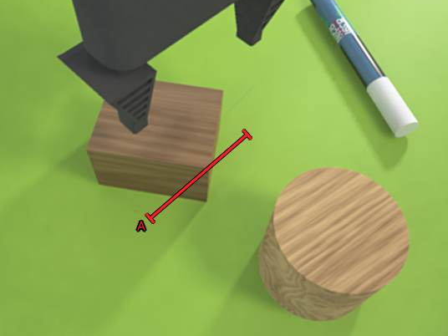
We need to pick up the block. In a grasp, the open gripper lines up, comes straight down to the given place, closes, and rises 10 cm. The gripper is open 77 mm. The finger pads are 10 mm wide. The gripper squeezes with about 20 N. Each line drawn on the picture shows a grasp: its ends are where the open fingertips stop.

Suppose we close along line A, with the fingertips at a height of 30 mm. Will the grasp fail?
Yes
